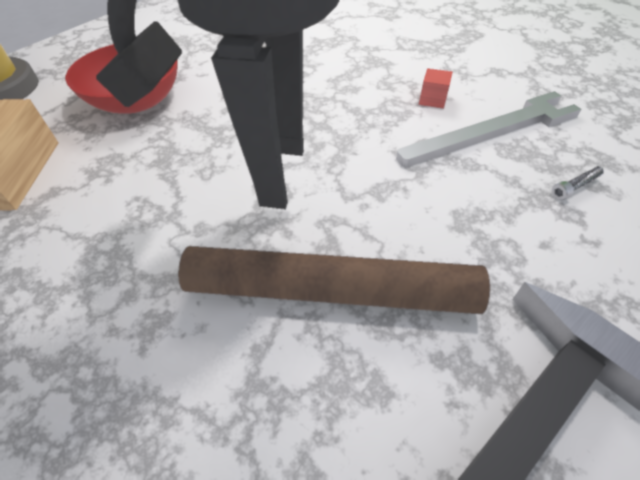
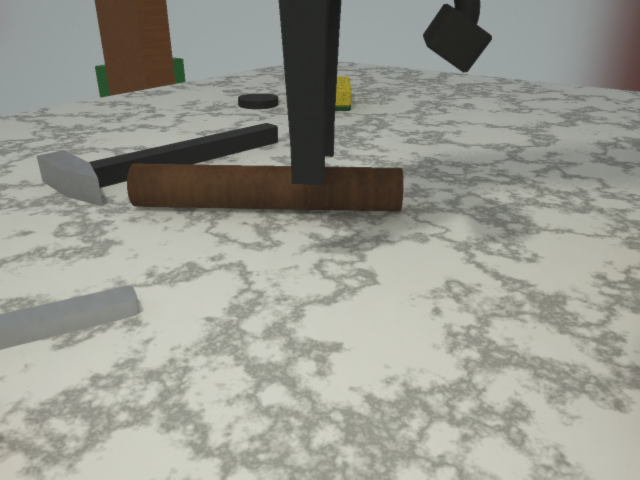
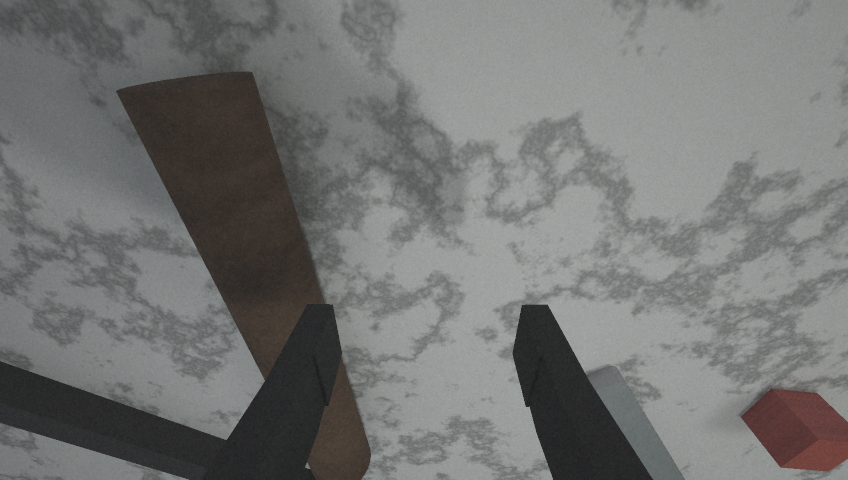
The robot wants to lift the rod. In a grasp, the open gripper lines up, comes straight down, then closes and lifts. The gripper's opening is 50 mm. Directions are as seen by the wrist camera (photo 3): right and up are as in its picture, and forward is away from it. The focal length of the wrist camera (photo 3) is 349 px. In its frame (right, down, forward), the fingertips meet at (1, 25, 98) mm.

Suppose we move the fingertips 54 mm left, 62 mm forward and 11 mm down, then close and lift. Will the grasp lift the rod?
Yes

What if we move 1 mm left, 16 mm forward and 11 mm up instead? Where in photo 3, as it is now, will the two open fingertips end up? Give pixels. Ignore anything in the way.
(346, 284) and (500, 284)

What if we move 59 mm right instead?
(547, 329) and (727, 330)

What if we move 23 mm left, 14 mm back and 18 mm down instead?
(226, 420) and (435, 422)

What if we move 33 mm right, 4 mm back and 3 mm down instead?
(455, 342) and (641, 343)

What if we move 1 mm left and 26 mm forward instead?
(354, 311) and (494, 311)

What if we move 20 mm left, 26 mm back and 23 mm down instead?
(210, 472) and (454, 474)
